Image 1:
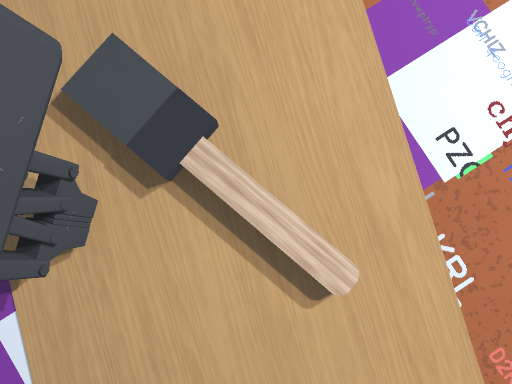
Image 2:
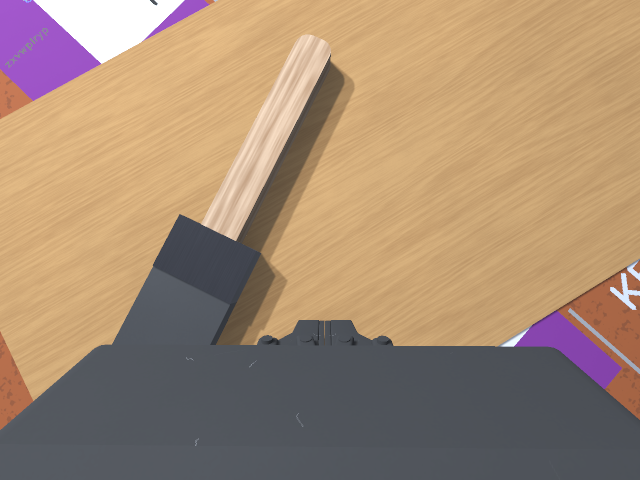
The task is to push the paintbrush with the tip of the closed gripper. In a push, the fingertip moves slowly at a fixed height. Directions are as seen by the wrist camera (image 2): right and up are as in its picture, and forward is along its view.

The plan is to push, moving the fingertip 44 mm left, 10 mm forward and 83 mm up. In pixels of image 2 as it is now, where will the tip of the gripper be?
(233, 155)

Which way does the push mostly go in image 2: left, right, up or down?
up

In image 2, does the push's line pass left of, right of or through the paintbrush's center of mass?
Right of it

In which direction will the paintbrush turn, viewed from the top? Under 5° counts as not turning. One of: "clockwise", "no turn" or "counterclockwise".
counterclockwise

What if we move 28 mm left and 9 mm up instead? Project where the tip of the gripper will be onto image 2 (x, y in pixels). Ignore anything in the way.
(263, 314)

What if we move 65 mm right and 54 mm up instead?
(467, 215)

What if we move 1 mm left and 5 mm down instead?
(322, 344)
